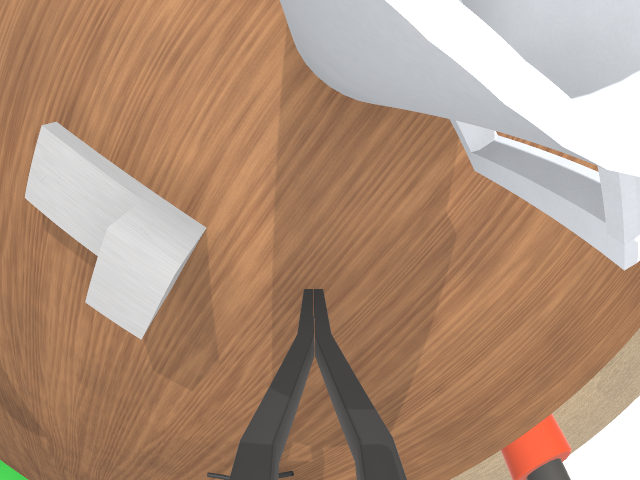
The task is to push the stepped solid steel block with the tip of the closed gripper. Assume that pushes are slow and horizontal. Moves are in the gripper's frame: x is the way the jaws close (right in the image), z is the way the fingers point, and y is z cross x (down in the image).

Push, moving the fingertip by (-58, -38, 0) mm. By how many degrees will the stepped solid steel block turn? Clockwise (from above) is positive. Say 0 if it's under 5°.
-15
